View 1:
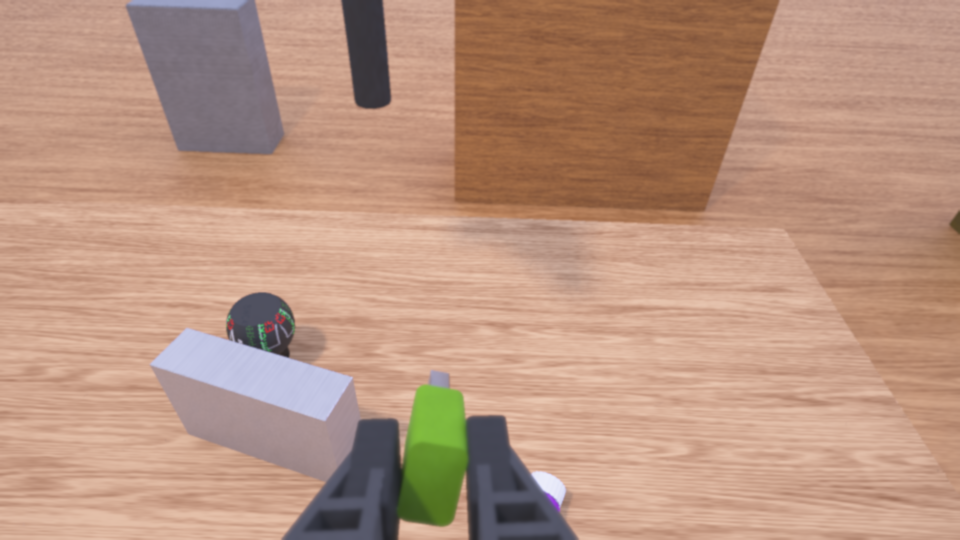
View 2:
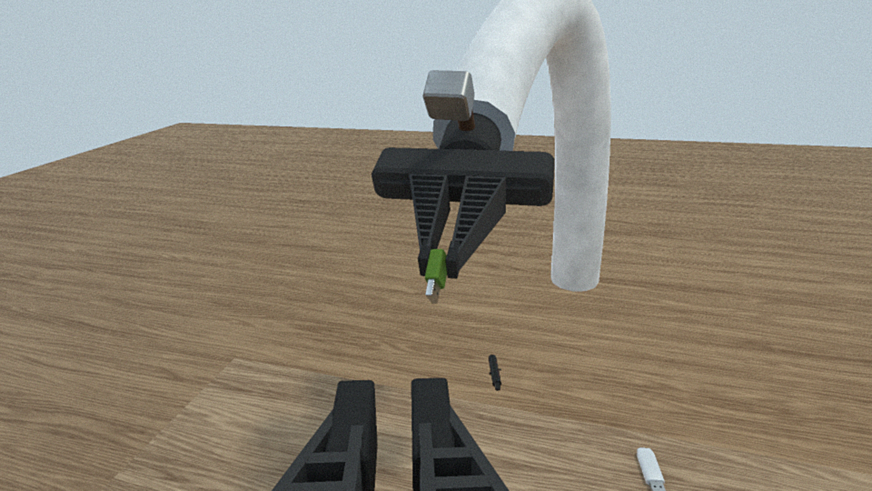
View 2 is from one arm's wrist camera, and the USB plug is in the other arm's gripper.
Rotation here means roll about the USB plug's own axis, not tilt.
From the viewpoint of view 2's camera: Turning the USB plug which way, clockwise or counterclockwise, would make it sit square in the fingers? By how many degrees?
clockwise, 13°
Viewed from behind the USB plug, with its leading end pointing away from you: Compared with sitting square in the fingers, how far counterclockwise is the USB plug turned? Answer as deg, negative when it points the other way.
-13
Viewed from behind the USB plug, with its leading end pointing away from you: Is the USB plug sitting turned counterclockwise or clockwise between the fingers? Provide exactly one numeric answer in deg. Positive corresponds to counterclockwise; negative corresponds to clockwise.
-13
